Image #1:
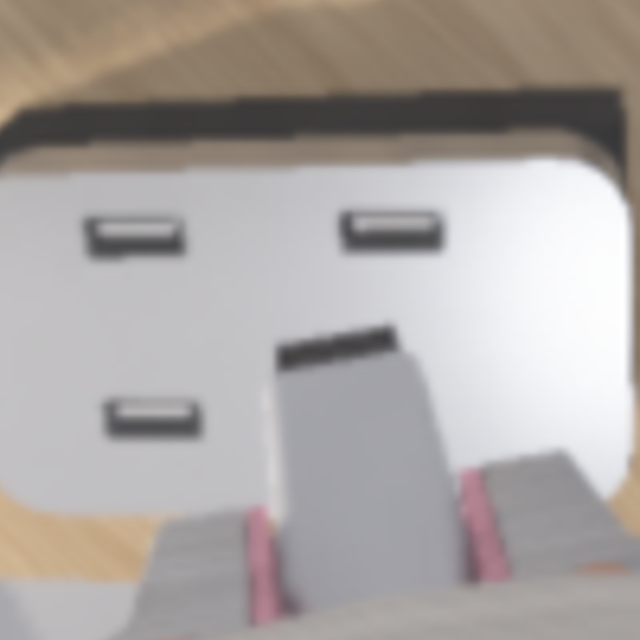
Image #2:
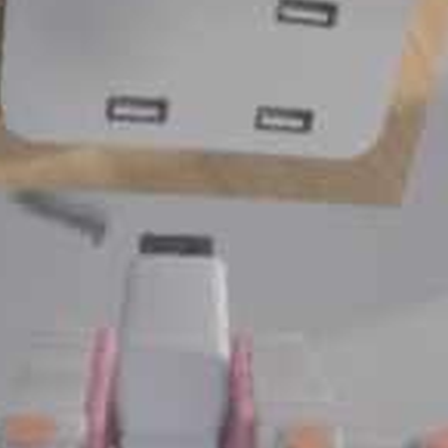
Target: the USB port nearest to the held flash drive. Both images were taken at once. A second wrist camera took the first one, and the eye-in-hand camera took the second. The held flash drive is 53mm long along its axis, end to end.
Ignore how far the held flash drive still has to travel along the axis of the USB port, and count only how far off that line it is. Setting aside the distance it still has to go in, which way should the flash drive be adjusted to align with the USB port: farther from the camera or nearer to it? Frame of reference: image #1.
Farther

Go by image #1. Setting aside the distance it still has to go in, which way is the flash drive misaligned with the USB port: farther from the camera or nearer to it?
Nearer

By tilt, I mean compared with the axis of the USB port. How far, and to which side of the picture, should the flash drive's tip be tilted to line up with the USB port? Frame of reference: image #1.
12° to the right

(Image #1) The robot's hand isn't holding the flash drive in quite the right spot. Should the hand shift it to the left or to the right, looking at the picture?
It should shift it to the right.

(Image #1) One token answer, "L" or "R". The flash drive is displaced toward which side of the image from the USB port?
L

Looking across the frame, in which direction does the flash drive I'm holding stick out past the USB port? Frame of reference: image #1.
To the left.

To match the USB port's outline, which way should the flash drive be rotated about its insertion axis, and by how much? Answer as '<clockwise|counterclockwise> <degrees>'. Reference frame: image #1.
clockwise 6

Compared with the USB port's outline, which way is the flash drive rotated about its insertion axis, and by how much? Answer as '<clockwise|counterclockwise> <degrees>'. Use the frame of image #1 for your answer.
counterclockwise 6

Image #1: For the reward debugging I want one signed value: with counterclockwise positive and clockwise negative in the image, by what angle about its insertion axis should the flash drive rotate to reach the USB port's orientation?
-6°
